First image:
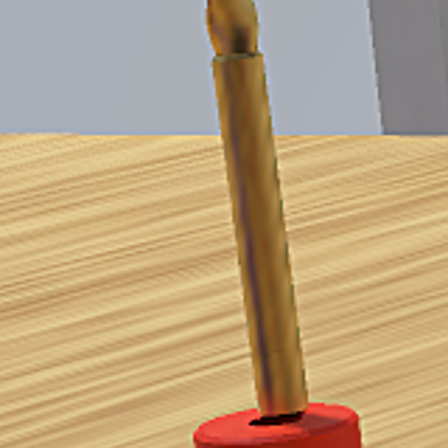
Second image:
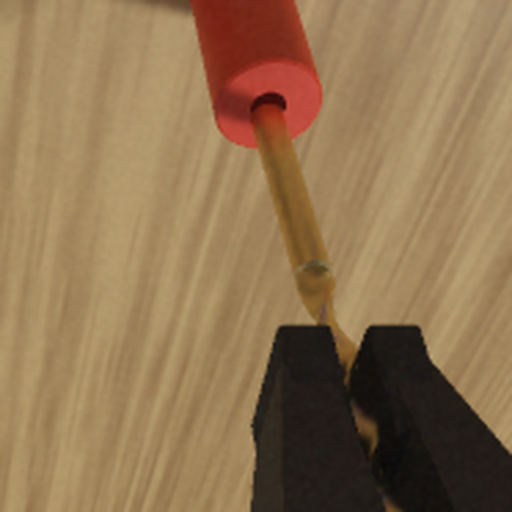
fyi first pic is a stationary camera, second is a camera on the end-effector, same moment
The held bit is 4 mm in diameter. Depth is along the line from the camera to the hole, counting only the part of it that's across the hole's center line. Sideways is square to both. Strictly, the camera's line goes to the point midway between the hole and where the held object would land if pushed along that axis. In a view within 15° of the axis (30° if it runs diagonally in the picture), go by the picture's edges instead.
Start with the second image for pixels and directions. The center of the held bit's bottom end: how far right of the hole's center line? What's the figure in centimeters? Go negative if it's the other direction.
-0.05
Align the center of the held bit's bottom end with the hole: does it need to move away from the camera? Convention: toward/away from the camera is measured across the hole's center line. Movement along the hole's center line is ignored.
no
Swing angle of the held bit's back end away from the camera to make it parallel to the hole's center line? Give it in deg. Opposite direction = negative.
-0.7
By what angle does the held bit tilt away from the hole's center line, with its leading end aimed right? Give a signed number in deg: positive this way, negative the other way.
-1.4
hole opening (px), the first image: x=275, y=420
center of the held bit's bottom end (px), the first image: x=284, y=414
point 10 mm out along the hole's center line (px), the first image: x=261, y=293
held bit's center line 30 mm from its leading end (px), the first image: x=233, y=30
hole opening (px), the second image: x=268, y=107
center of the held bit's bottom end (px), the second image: x=266, y=115
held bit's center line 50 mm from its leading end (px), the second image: x=360, y=434
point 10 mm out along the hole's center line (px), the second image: x=281, y=158
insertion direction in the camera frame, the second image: [0.00, -0.77, 0.64]
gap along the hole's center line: 0.02 cm
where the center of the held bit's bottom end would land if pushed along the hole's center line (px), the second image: x=265, y=114
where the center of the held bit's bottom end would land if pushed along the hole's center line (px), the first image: x=284, y=417
